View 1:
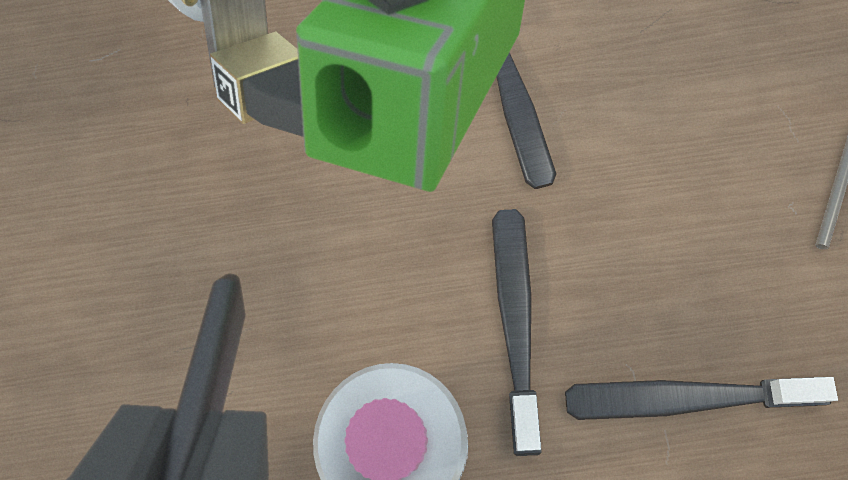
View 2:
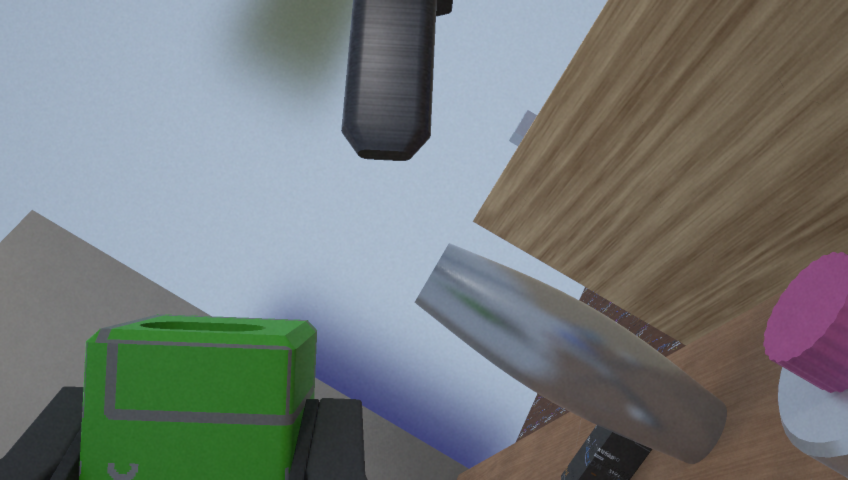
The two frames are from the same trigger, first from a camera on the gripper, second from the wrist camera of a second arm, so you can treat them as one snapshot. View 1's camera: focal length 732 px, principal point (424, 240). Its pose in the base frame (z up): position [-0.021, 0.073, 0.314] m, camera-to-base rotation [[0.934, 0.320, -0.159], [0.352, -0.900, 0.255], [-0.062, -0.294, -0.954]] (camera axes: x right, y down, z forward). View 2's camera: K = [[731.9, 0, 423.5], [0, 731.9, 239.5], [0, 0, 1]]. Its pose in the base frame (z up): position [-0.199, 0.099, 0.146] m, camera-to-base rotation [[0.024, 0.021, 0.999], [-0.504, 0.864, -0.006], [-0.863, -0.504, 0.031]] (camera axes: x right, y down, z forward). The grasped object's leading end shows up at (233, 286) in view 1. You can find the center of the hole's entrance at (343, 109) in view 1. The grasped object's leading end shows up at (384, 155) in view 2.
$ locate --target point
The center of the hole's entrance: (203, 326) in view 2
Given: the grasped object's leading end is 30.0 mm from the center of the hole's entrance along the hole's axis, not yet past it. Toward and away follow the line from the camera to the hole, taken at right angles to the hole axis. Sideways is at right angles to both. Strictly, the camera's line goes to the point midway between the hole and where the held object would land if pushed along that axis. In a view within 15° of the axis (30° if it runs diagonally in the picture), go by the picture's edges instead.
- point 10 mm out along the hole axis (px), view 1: (323, 136)
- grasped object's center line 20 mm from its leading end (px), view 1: (212, 364)
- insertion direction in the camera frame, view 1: [0.34, -0.66, 0.67]
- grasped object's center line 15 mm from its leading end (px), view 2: (389, 75)
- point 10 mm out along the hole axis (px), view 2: (206, 269)
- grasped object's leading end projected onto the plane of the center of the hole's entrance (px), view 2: (376, 342)
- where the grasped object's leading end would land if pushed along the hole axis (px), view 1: (296, 200)
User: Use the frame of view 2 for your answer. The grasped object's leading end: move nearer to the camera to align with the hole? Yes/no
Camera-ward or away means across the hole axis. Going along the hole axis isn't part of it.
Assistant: no
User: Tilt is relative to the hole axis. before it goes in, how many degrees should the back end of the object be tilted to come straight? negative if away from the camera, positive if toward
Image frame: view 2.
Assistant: +18°
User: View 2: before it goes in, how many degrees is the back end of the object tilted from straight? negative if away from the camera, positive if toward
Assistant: -18°
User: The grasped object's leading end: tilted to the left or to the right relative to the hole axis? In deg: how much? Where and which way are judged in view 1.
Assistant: 17° left
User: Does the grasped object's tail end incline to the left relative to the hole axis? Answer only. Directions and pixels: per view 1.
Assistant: no
